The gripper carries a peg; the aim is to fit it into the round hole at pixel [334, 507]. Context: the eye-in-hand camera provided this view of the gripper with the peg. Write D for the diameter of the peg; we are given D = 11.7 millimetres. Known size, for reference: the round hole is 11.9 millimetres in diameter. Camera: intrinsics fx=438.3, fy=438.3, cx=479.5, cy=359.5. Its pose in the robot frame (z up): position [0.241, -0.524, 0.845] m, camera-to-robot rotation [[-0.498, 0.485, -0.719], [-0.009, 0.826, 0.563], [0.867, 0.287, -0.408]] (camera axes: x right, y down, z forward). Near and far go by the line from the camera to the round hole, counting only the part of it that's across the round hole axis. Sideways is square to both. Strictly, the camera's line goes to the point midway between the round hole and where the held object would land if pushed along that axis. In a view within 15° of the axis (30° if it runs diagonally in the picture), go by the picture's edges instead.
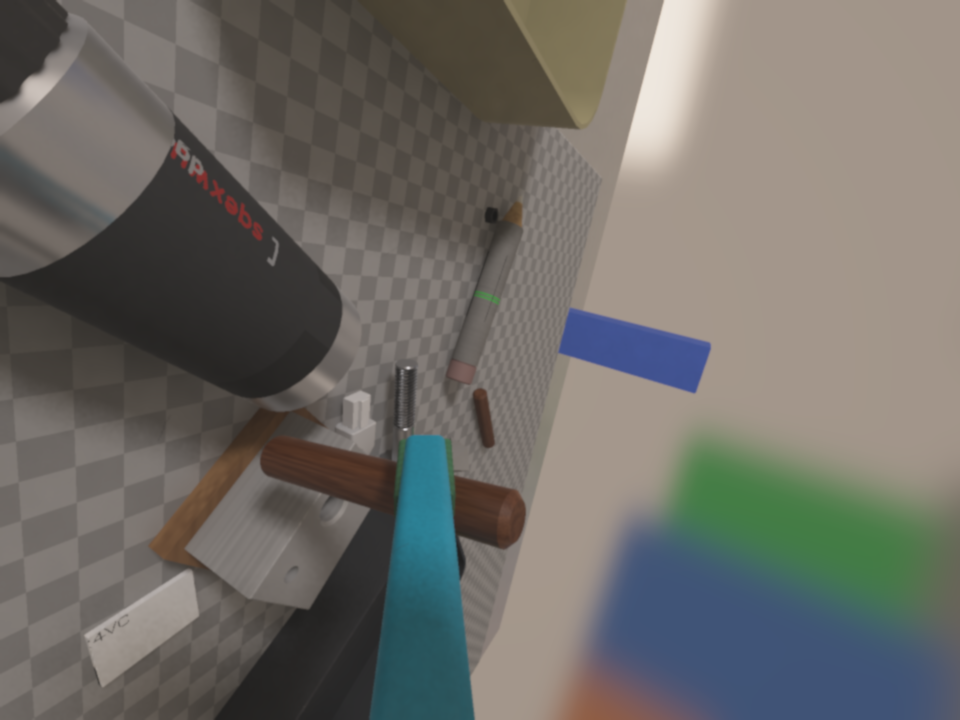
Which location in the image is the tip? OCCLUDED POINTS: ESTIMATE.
(275, 455)
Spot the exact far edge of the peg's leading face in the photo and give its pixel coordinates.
(285, 461)
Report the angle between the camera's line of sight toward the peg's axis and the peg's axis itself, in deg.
39
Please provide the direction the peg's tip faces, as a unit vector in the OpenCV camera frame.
[-0.87, -0.07, 0.48]
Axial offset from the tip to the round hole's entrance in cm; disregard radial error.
0.4 cm
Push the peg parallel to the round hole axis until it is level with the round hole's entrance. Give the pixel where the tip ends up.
(266, 450)
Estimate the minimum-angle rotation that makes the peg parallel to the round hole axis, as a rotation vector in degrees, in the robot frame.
[-13, 3, 0]
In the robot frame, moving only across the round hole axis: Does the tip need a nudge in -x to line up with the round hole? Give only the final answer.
yes
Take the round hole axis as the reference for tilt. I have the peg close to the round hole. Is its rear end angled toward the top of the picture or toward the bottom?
Top
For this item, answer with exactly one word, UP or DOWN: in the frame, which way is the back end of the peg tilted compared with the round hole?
UP
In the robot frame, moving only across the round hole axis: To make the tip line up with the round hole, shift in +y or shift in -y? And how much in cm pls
4.4 cm +y
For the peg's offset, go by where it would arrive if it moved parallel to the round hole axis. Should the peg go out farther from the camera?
Yes
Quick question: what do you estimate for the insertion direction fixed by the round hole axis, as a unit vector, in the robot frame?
[0.00, 0.00, -1.00]
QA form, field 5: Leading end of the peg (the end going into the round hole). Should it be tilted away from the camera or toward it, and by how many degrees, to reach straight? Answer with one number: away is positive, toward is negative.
-10°
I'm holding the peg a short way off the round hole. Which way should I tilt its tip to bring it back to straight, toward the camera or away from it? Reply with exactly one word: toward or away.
toward
